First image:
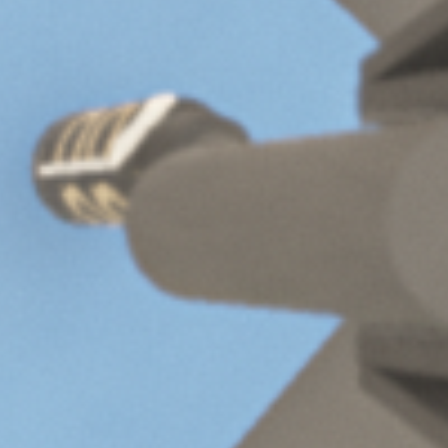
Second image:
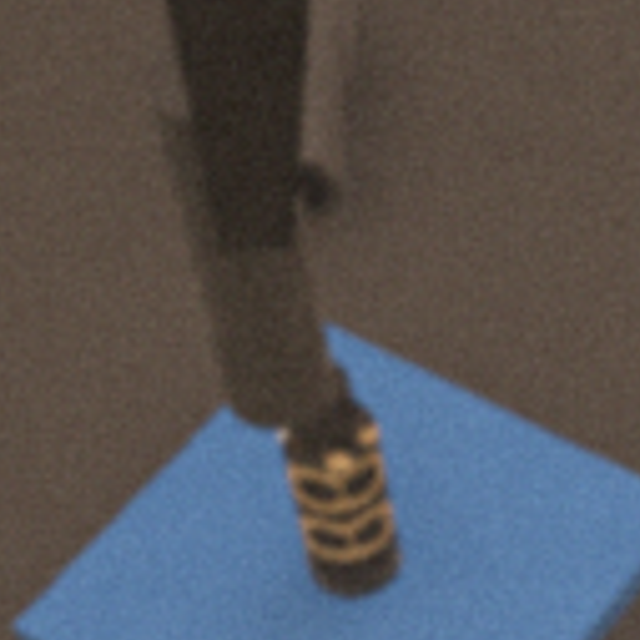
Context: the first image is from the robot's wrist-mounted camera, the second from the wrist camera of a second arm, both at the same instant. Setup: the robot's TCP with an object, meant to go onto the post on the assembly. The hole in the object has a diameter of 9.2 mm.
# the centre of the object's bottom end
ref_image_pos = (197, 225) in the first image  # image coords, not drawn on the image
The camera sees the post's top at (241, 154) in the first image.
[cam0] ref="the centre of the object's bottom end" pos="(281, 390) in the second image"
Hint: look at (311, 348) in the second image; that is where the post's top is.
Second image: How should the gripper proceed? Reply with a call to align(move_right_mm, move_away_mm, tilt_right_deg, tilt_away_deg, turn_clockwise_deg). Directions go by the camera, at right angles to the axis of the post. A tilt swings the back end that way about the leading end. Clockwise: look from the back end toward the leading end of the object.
align(4.4, 5.6, 0, 0, 0)
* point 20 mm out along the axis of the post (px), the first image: (350, 143)
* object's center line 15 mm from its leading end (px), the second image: (260, 298)
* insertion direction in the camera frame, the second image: [0.04, 0.54, 0.84]
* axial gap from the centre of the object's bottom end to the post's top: 0.2 mm
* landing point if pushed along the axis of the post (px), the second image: (281, 391)
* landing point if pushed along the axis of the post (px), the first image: (196, 225)
